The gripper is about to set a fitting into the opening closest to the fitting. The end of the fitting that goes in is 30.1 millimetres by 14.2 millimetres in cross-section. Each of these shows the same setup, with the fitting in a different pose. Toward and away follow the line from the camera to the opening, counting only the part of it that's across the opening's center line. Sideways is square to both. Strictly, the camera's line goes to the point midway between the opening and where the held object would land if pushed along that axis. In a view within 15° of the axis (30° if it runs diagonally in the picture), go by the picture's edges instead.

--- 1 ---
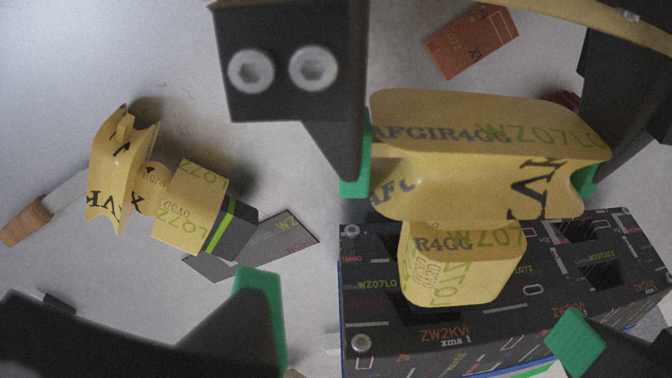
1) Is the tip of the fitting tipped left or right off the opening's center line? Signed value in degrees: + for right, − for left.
1

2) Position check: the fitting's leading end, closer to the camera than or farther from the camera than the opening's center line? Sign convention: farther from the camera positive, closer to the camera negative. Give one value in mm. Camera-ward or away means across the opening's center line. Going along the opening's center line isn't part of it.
2.3

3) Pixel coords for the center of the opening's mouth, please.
(430, 304)

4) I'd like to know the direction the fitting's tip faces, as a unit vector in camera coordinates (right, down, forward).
[0.02, 0.77, 0.64]

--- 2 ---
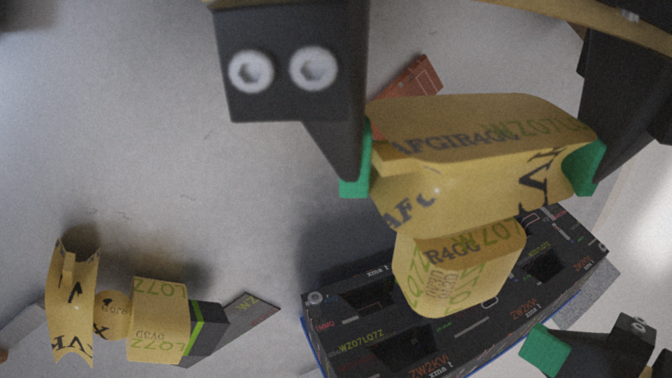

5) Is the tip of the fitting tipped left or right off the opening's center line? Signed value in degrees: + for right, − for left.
1

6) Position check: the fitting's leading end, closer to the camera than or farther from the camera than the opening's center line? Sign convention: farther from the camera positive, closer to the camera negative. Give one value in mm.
7.3

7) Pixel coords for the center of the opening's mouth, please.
(408, 345)

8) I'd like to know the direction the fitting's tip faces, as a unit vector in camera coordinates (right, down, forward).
[0.01, 0.80, 0.60]
